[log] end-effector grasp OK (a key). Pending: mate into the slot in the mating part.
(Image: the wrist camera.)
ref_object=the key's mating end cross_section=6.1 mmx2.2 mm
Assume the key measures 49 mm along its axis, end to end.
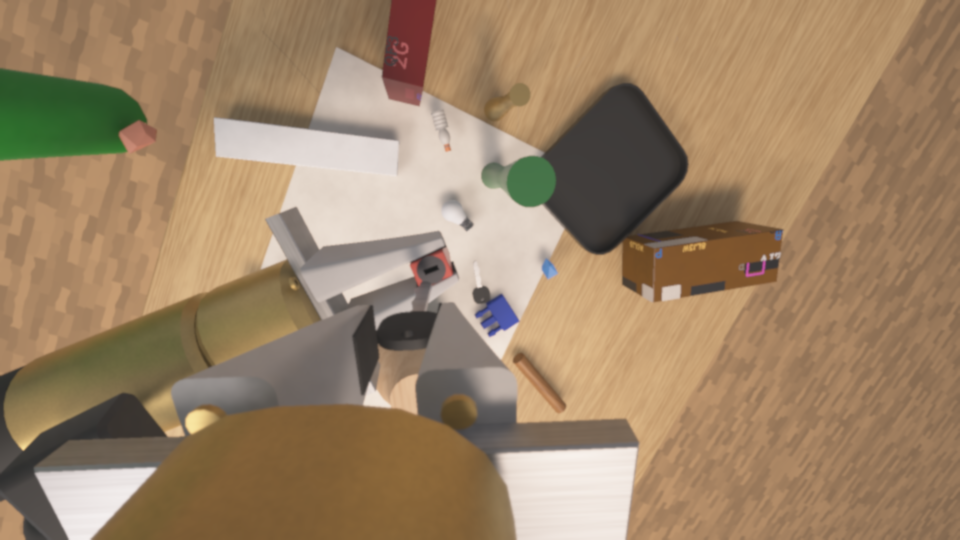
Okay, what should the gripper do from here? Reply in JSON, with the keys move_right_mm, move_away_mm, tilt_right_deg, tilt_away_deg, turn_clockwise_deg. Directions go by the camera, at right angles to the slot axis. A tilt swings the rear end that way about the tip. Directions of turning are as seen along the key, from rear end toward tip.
{"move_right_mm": 2.3, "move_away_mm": -3.8, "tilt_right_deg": 4, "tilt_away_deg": -2, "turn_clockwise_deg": -18}

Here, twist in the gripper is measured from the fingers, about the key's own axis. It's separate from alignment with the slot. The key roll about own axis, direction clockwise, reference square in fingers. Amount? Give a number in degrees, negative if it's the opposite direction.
-0.4

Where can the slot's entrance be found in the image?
(431, 269)

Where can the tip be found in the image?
(424, 283)

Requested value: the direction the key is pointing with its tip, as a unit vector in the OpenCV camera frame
[-0.03, -0.33, 0.94]

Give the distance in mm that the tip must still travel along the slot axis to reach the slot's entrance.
6.4 mm

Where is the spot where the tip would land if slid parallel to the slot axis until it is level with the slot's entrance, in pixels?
(425, 278)

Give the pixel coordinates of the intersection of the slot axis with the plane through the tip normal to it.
(431, 274)
